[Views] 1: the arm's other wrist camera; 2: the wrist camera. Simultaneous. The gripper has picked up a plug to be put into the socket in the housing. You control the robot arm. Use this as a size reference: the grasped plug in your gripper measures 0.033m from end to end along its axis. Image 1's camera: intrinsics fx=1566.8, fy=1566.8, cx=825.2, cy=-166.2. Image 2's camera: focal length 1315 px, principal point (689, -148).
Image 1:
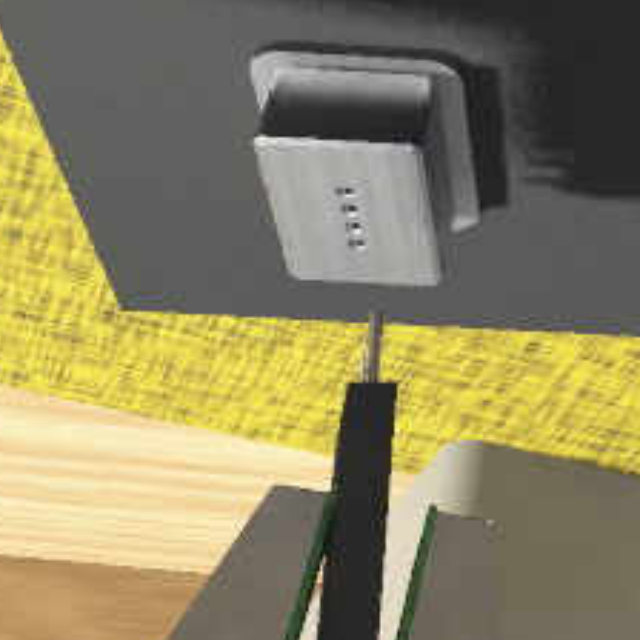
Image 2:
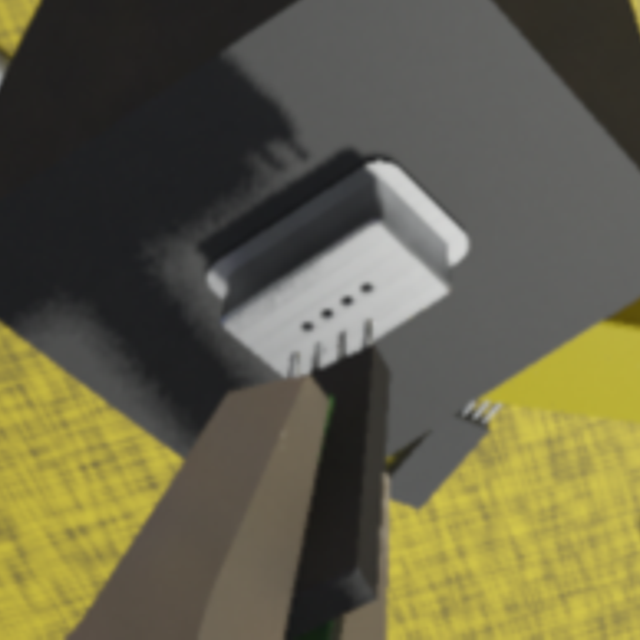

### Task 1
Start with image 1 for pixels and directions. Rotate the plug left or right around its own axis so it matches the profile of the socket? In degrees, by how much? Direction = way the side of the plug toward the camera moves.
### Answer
Left, 12°
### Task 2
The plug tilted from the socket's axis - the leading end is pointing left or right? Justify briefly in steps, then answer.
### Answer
Leading end at (372, 335)
20 mm back along its center line: (348, 608)
If it were straight, that would be at (309, 603)
The difference has a component of 40.1 px right
At about 14.79 px/mm, that's 40.1 / 14.79 = 2.7 mm
Its back end leans asin(2.7 / 20) = 8° that way, so its leading end points left
=> Left
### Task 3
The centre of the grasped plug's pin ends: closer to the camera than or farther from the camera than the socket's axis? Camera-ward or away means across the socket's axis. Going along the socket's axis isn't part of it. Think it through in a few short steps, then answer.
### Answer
Image 1: leading end at (372, 335), socket at (351, 218)
Image 2: leading end at (331, 339), socket at (337, 307)
Let g be the gap along the axis, d the offset away from image 1's camera, and s the offset to the right in image 1
s ≈ 3.8 mm
In image 1 it looks 8.3 mm out along the axis: 0.86 g + 0.52 d - 0.01 s = 8.3
In image 2 it looks -0.3 mm across the axis (right is positive): 0.89 d - 0.46 s = -0.3
Solving: g = 8.7 mm, d = 1.6 mm
=> Farther
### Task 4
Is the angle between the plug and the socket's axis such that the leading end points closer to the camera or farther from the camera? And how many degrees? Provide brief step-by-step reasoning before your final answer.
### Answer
If it were straight, the plug would be seen about 63° from end-on
It's seen about 64° from end-on
Its back end leans 64 - 63 = 1° farther from the camera, so its leading end points closer to the camera
=> Closer, 1°
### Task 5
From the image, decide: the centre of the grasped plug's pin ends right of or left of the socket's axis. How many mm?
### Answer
Right, 3.8 mm
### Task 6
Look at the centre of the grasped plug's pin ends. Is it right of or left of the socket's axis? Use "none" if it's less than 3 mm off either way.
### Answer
Right
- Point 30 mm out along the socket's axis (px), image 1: (249, 605)
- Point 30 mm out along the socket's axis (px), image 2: (321, 563)
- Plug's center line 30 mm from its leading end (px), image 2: (300, 588)
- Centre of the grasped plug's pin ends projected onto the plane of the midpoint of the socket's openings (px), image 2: (335, 276)
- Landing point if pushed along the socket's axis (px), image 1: (395, 237)
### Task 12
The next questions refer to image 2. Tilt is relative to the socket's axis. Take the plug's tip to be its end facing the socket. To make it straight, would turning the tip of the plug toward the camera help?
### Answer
Yes
